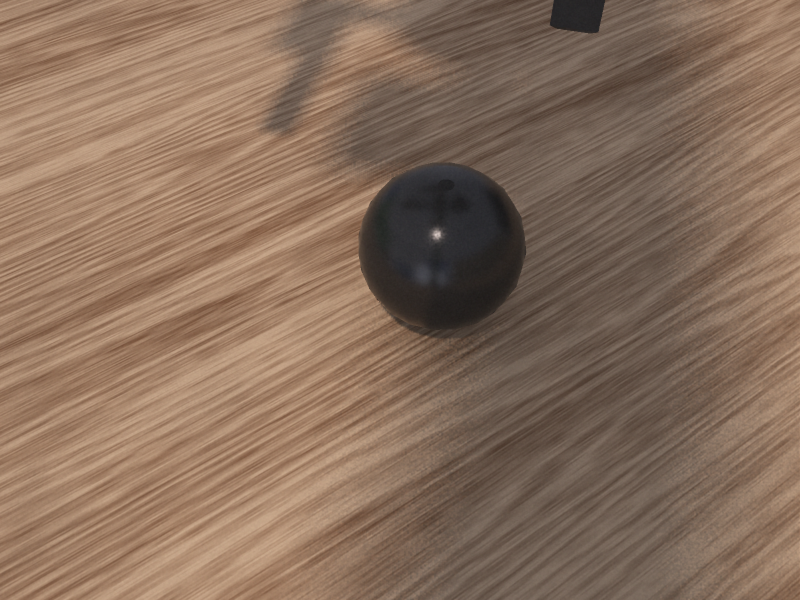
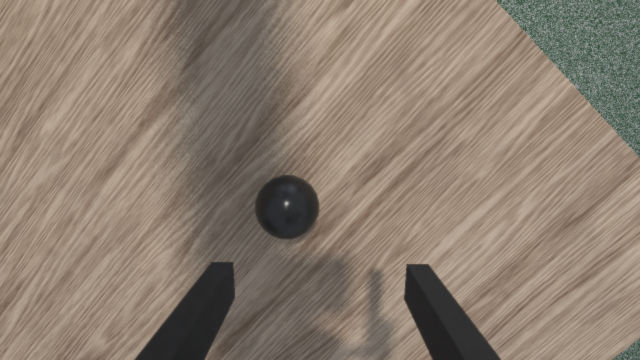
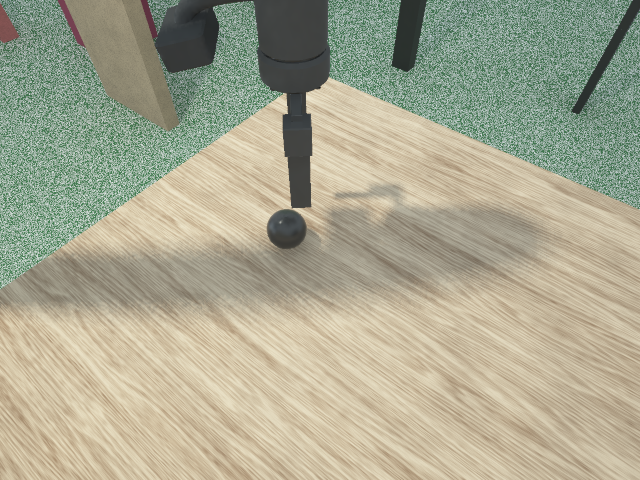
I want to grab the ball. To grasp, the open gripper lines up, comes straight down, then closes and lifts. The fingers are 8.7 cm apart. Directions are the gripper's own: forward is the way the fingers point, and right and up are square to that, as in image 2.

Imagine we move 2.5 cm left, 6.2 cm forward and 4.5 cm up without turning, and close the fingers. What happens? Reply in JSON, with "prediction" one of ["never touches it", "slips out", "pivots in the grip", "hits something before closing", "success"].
{"prediction": "slips out"}
